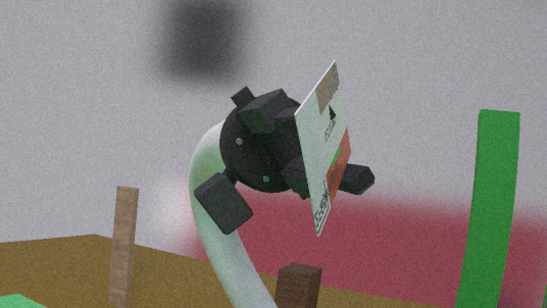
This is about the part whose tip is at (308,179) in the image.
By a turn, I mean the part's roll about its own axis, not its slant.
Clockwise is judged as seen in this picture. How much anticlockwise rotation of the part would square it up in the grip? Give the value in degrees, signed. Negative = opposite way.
24
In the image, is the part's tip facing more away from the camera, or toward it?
Toward
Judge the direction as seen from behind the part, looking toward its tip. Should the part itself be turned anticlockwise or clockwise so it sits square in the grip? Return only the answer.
Clockwise
